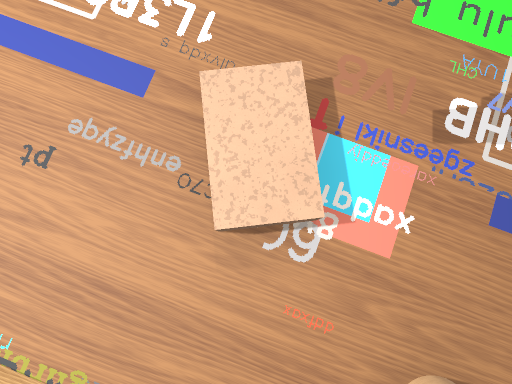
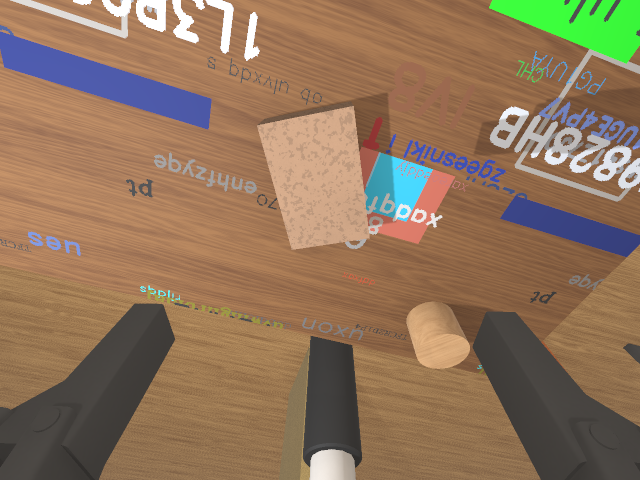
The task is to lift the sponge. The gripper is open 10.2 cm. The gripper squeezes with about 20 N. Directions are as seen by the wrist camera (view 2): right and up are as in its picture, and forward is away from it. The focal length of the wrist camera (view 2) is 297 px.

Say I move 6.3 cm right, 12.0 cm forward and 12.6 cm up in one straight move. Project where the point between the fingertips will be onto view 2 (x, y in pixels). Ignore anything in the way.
[406, 107]

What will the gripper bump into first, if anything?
The sponge
